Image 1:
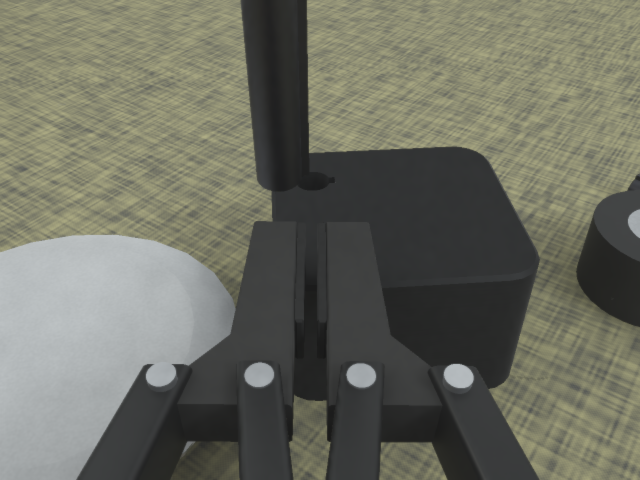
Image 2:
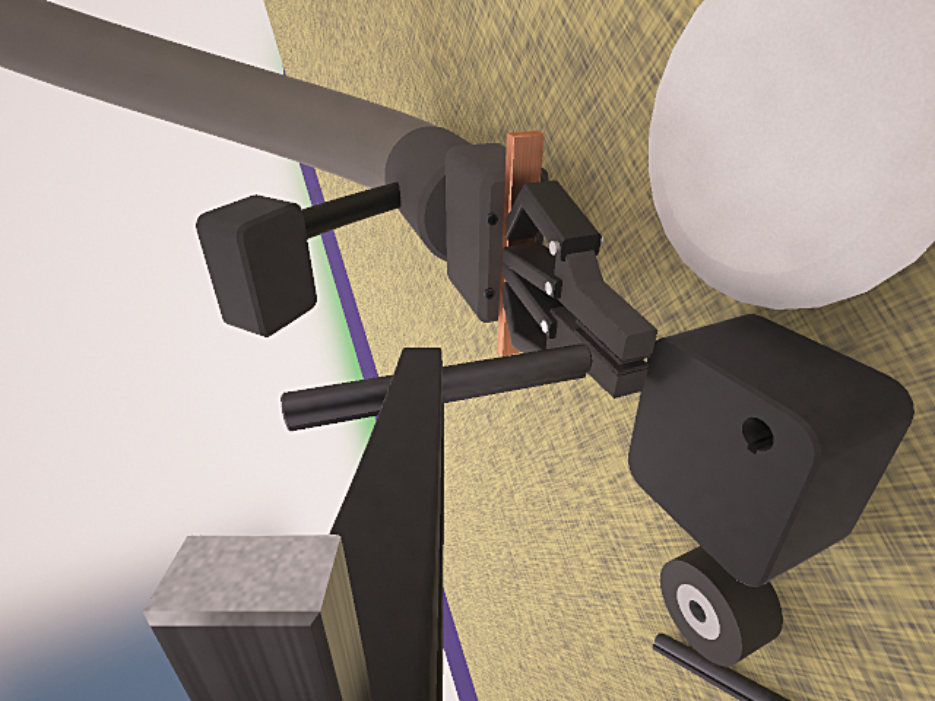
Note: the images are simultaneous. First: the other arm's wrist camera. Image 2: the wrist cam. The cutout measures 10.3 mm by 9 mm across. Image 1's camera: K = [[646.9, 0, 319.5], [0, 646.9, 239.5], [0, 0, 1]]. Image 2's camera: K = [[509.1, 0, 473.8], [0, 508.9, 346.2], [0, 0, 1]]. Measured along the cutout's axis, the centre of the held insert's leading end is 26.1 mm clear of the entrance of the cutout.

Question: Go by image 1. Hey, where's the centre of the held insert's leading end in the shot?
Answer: [279, 178]

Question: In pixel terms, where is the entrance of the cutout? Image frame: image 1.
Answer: [312, 181]

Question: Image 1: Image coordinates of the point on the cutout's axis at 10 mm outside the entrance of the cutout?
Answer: [312, 147]

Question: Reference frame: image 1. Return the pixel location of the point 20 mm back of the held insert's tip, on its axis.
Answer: [274, 87]

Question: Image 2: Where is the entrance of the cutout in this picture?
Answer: [757, 434]

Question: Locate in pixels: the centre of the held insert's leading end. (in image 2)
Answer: [585, 357]

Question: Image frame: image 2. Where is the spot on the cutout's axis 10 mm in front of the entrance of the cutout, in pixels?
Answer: [729, 445]

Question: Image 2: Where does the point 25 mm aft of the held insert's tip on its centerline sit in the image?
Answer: [503, 371]

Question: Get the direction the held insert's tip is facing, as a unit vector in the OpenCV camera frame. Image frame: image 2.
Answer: [0.95, -0.15, 0.26]

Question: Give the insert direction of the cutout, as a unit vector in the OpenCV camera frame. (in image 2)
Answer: [0.90, -0.22, 0.37]

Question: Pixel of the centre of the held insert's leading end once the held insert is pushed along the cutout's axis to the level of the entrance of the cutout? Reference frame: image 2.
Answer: [655, 338]

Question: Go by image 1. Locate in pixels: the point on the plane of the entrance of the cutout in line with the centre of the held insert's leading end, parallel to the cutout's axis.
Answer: [285, 282]

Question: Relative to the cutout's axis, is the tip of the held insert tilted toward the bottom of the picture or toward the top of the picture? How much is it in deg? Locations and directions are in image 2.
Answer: 6 degrees down

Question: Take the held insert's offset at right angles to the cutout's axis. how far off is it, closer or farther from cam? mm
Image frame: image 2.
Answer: farther, 20.9 mm

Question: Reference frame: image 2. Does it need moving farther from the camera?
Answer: No.

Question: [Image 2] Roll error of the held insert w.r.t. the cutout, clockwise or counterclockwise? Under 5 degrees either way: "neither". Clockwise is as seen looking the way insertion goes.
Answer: Counterclockwise

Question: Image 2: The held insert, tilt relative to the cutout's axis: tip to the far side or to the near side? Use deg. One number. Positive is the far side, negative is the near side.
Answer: -6

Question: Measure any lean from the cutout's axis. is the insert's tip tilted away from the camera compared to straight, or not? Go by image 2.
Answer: no

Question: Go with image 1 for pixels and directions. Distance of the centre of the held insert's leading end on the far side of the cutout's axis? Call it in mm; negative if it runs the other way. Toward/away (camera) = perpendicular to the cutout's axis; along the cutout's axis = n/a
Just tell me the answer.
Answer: -38.8

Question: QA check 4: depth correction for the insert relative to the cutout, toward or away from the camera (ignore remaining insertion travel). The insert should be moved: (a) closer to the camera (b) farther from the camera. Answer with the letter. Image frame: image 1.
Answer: b

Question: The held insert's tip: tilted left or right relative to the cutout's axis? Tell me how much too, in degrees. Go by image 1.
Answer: 0 degrees
